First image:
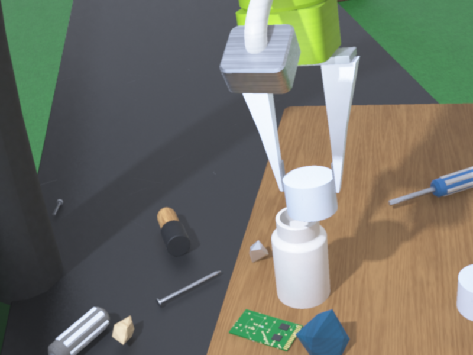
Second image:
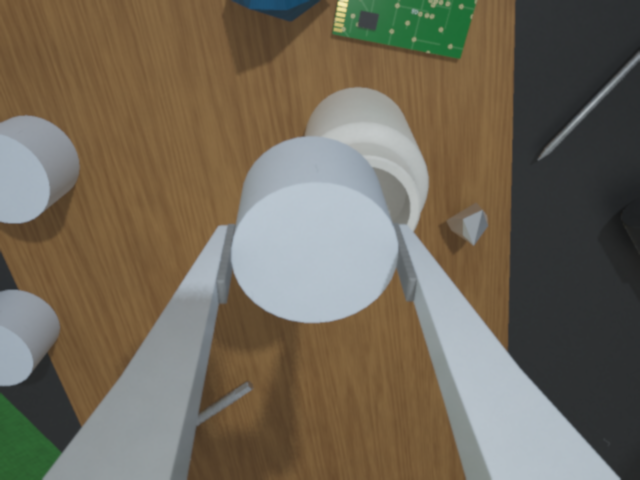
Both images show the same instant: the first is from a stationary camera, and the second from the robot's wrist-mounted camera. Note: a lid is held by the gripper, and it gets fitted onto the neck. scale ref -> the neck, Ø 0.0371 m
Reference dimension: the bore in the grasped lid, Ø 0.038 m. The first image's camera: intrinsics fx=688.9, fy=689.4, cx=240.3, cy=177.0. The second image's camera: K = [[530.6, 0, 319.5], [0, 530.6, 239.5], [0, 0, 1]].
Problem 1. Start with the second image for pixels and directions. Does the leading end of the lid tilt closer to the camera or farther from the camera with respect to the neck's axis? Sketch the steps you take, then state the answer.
Leading end at [311, 202]
20 mm back along its center line: [313, 237]
If it were straight, that would be at [308, 231]
The difference has a component of 5.7 px farther from the camera
At about 3.41 px/mm, that's 5.7 / 3.41 = 1.7 mm
Its rear end leans asin(1.7 / 20) = 5° that way, so its leading end points closer to the camera
=> Closer

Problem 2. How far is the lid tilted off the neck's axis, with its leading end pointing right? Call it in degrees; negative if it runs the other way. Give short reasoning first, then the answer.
Leading end at [311, 202]
20 mm back along its center line: [313, 237]
If it were straight, that would be at [308, 231]
The difference has a component of 5.6 px right
At about 3.79 px/mm, that's 5.6 / 3.79 = 1.5 mm
Its rear end leans asin(1.5 / 20) = 4° that way, so its leading end points left
=> -4

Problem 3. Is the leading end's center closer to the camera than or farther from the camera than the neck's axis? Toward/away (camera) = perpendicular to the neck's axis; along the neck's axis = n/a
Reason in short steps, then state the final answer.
The second image: leading end at [311, 202], neck at [364, 210]
The first image: leading end at [312, 209], neck at [297, 216]
Let g be the gap along the axis, d the offset away from the second image's camera, and s the offset to the right in the second image
s ≈ -16.3 mm
In the second image it looks -4.1 mm out along the axis: 0.4 g + 0.91 d + 0.11 s = -4.1
In the first image it looks 4.7 mm out along the axis: 0.83 g + 0.54 d + 0.16 s = 4.7
Solving: g = 14.6 mm, d = -9.0 mm
=> Closer
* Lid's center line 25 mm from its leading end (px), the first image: [309, 182]
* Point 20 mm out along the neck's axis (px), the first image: [295, 196]
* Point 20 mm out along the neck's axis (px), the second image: [366, 237]
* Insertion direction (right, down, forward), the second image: [0.03, -0.45, 0.89]
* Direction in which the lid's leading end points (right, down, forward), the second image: [-0.04, -0.52, 0.85]
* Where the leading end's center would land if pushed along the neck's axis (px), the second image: [313, 184]
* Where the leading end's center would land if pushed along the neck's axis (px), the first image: [313, 224]

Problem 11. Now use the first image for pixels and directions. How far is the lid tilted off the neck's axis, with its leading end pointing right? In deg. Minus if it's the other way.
3

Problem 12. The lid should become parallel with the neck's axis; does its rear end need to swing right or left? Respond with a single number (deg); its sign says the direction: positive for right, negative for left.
3
